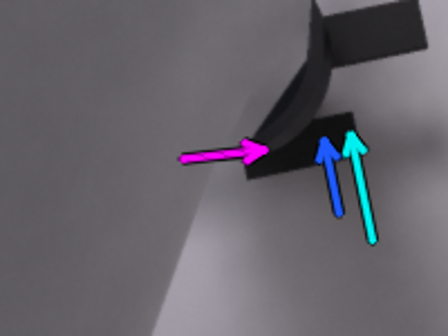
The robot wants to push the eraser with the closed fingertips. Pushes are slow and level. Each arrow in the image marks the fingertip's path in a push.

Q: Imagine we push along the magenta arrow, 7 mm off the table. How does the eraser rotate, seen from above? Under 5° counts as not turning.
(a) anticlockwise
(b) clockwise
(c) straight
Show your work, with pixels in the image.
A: The push goes from (183, 159) to (263, 150).
In the image, it goes mostly right.
The center of mass is at (301, 145).
The push's line passes through the center of mass.
Pushing right, through the center of mass, slides it with almost no turn.
Answer: c
